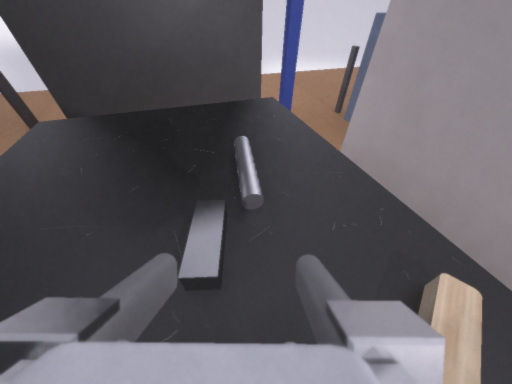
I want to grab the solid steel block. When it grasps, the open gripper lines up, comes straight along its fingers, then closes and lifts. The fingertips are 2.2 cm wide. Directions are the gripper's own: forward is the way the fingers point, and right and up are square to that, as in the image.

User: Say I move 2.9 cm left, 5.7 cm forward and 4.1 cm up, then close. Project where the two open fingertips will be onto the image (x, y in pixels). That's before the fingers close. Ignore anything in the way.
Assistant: (169, 190) and (246, 190)

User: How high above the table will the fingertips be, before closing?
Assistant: 5.8 cm

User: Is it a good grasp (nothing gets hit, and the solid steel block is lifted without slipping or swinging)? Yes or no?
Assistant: No
